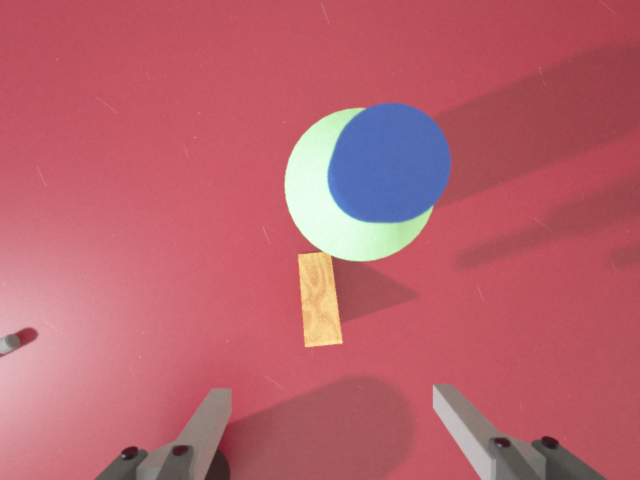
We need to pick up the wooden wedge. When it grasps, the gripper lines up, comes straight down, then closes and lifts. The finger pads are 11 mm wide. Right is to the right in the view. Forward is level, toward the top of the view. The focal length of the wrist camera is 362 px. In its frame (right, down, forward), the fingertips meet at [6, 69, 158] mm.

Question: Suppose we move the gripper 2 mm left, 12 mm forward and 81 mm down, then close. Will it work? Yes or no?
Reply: Yes

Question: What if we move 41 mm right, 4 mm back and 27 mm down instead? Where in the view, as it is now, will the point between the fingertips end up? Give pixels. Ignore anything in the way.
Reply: [408, 379]

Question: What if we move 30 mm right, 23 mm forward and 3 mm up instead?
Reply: [403, 349]

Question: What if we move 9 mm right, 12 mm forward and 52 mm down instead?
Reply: [343, 334]

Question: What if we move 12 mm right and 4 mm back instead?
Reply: [360, 407]

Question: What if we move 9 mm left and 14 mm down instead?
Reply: [311, 384]

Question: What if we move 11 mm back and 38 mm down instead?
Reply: [327, 384]

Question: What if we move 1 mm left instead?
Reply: [331, 398]

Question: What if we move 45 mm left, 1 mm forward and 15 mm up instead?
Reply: [219, 417]
